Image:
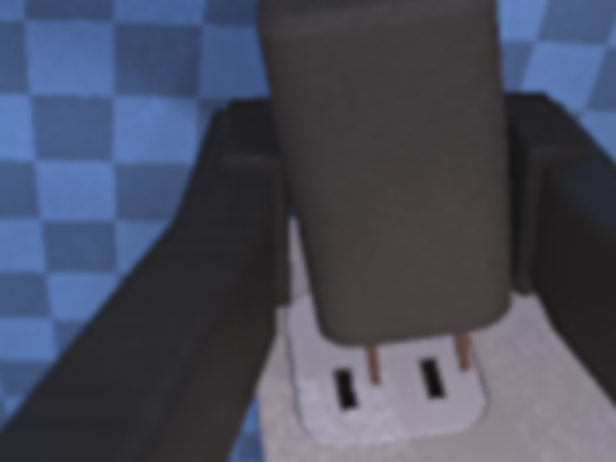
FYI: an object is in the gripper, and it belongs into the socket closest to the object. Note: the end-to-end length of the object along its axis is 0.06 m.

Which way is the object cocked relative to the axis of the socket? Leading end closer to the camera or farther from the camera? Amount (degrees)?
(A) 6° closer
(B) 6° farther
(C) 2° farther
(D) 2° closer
A
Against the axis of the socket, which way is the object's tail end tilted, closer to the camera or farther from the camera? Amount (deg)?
6° farther
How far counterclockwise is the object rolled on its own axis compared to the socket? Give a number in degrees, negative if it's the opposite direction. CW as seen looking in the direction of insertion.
-5
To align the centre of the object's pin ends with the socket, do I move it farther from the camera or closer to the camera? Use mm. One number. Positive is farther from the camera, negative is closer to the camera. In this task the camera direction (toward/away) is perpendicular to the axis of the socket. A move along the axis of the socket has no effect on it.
-2.4
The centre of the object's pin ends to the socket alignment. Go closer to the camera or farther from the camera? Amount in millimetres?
2.4 mm closer
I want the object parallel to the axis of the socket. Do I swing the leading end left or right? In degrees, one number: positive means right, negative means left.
-9
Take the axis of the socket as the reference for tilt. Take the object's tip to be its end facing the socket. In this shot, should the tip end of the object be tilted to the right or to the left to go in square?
It should be tilted to the left.
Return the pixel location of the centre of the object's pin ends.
x=414, y=340
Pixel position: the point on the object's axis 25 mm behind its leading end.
x=397, y=203
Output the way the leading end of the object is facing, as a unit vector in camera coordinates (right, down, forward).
[0.16, 0.85, 0.51]
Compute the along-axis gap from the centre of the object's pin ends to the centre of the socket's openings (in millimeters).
1.3
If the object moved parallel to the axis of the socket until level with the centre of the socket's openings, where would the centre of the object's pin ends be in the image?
x=413, y=346
